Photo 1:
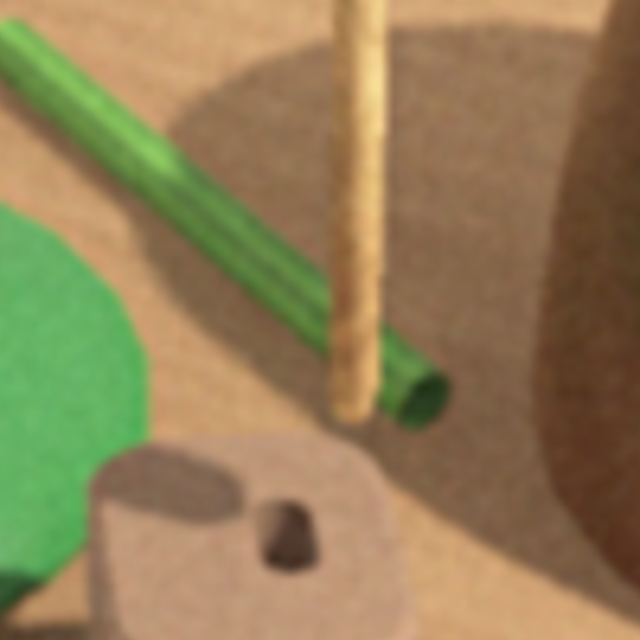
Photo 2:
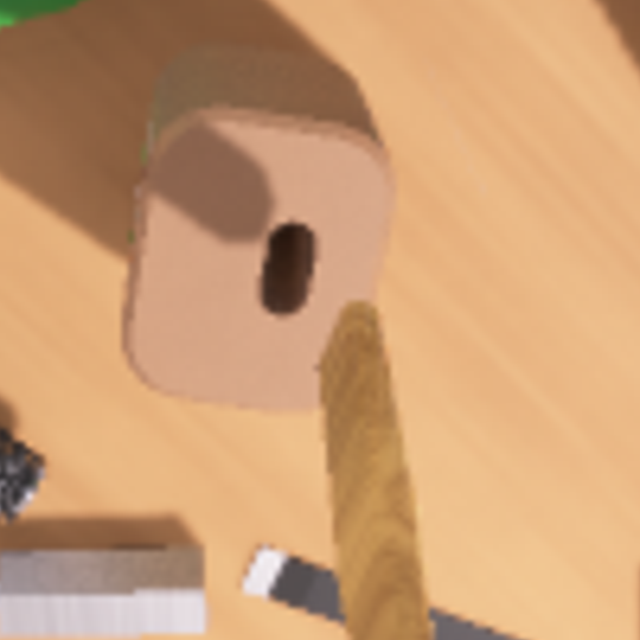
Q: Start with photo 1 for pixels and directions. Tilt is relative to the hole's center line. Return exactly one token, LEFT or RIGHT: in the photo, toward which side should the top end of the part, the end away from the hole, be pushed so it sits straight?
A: RIGHT
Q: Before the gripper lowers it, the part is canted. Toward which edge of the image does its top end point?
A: Left
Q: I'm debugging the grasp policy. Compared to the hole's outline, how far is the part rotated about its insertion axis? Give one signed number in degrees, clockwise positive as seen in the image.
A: 10°
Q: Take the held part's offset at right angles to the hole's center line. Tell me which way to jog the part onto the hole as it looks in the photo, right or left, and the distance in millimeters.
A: Left, 6 millimeters
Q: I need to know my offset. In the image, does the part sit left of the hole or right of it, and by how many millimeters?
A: Right of it, 6 mm
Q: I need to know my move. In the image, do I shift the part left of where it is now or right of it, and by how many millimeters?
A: Left of it, 6 mm
